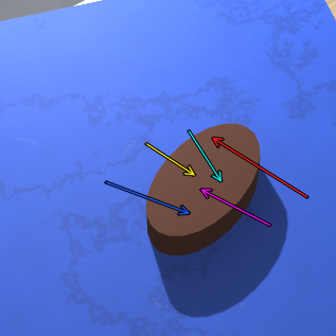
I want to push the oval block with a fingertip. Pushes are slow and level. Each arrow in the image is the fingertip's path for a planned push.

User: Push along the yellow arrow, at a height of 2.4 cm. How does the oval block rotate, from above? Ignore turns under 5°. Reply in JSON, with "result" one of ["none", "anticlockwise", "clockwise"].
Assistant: {"result": "none"}
